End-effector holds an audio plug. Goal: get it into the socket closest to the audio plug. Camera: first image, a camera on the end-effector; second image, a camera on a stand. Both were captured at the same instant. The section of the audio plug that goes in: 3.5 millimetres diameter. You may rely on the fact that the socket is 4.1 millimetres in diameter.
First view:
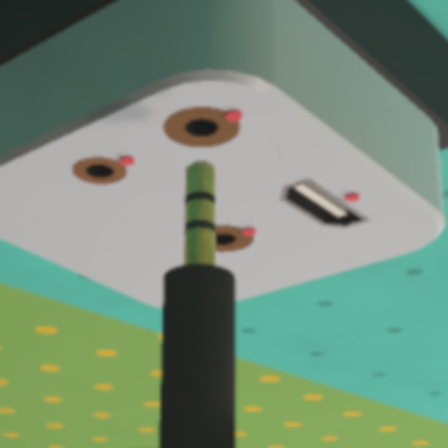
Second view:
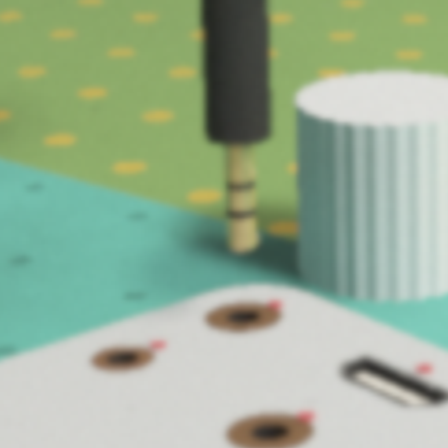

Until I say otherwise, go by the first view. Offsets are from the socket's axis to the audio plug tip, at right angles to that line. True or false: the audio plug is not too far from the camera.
True

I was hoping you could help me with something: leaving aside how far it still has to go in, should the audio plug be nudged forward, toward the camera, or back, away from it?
back
